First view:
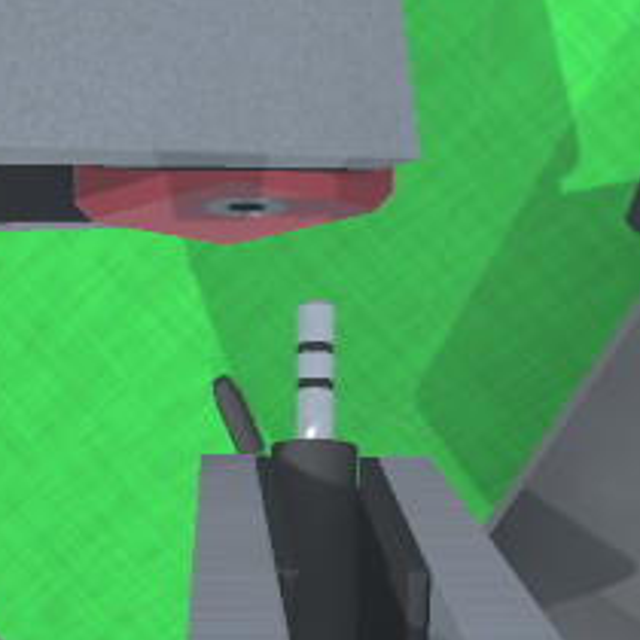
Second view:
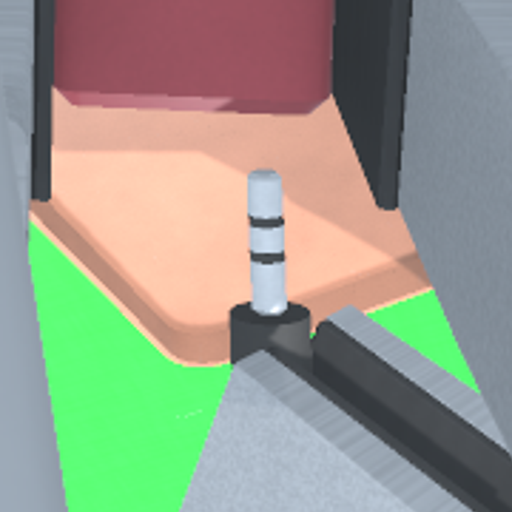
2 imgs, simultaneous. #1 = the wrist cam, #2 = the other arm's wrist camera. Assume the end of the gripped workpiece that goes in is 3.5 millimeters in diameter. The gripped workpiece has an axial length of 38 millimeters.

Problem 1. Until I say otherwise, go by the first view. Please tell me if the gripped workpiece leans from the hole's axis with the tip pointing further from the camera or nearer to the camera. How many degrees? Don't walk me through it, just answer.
further, 6.1 degrees
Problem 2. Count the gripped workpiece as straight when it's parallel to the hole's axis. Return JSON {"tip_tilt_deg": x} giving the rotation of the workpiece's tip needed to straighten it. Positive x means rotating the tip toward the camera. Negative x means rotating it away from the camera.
{"tip_tilt_deg": 6.1}
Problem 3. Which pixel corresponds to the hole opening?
x=246, y=206
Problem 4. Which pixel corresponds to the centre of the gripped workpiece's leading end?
x=316, y=302
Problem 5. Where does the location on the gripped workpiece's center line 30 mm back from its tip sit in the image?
x=313, y=618
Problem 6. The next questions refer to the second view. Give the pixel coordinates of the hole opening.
x=226, y=91
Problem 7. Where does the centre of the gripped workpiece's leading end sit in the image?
x=264, y=171
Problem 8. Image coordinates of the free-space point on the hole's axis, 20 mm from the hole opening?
x=219, y=292
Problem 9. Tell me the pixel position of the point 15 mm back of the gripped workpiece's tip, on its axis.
x=270, y=322
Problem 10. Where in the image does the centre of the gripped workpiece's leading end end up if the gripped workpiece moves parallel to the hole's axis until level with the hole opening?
x=267, y=80
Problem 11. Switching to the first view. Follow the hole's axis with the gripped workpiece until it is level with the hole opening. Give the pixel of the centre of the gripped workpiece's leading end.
x=315, y=206
